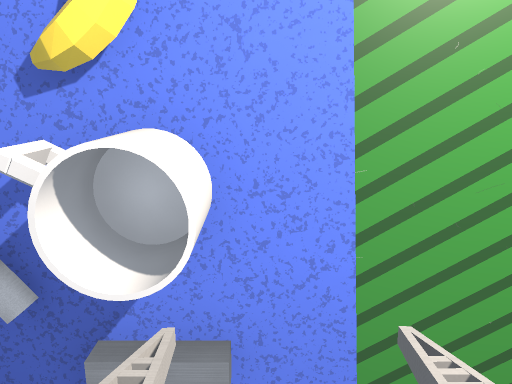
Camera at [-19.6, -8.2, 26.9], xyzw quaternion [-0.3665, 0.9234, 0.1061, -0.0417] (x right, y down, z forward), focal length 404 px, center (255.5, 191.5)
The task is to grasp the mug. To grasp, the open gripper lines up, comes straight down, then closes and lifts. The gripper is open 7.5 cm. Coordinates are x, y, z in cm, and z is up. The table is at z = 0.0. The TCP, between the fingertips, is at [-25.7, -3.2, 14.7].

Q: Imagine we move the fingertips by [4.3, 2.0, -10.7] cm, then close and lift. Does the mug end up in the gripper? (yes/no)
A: yes

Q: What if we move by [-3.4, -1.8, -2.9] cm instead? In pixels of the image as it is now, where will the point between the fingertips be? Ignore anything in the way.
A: [371, 316]

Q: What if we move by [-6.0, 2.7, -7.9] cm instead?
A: [319, 352]

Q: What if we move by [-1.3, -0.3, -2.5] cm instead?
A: [310, 316]

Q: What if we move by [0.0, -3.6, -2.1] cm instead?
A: [350, 240]

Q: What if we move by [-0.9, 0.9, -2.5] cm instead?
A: [282, 327]

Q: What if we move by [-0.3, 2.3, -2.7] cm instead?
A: [248, 338]
